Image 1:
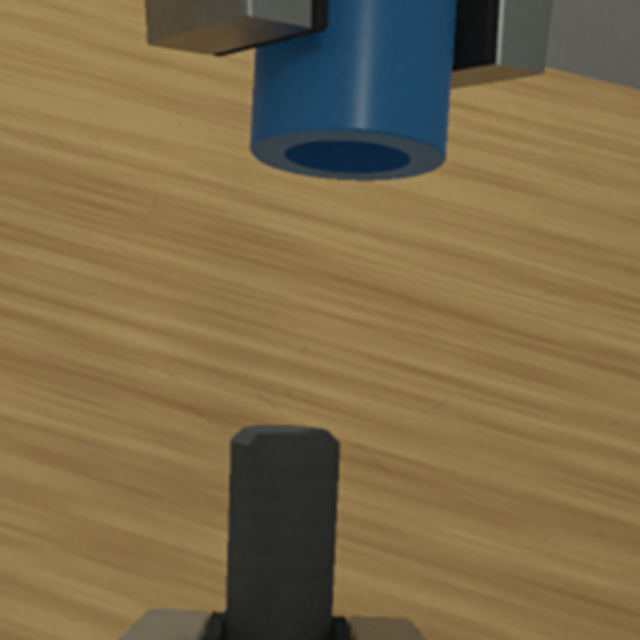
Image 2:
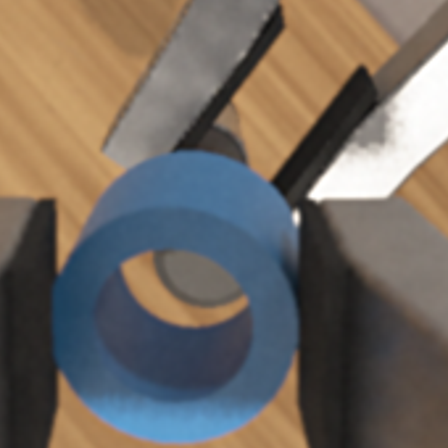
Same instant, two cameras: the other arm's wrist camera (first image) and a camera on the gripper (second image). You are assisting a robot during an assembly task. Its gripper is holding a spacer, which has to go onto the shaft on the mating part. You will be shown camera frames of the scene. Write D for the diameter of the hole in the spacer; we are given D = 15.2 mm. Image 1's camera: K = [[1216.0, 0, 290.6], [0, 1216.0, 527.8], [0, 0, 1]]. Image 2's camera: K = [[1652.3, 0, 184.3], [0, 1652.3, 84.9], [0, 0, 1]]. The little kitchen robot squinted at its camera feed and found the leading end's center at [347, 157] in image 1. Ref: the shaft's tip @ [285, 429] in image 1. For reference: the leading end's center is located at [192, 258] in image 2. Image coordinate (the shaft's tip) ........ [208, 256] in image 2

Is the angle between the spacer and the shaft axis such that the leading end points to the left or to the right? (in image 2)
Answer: Right
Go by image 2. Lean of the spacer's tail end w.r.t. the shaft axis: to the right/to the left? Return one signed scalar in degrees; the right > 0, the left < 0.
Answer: -6
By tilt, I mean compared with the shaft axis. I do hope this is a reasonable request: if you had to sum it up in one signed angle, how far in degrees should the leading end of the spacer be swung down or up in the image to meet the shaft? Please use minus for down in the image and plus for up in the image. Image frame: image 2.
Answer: -6°
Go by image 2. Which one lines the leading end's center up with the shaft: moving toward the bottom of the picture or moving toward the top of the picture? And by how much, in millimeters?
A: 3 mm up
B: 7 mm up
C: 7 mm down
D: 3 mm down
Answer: C
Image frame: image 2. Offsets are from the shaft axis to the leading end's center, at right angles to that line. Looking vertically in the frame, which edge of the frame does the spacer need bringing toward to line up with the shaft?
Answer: The bottom edge
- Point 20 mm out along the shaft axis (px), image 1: [292, 269]
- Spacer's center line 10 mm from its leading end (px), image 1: [352, 72]
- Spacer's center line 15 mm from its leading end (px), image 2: [177, 308]
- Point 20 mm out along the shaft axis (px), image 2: [211, 294]
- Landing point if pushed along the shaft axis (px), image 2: [189, 200]
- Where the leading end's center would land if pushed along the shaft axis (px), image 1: [334, 435]
